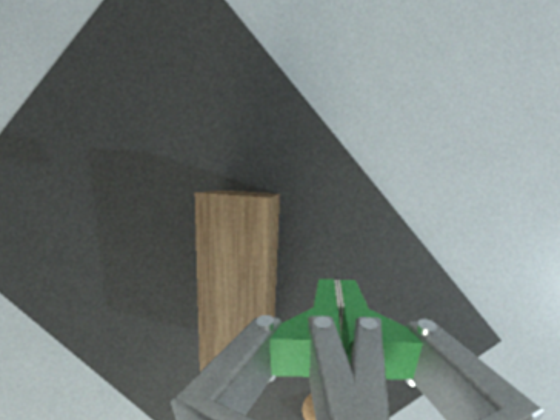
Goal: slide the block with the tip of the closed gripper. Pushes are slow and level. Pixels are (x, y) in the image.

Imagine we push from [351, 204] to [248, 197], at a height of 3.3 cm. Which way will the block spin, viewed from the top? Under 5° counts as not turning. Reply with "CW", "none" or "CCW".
CCW
